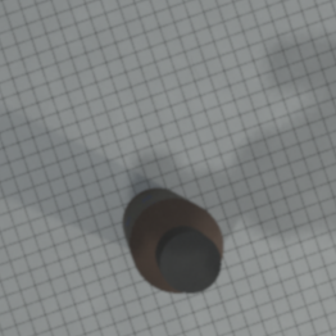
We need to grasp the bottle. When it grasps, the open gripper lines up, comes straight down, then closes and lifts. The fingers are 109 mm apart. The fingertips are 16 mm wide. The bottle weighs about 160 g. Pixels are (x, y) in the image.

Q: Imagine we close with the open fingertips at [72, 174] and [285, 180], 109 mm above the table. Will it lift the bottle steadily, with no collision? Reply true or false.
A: false
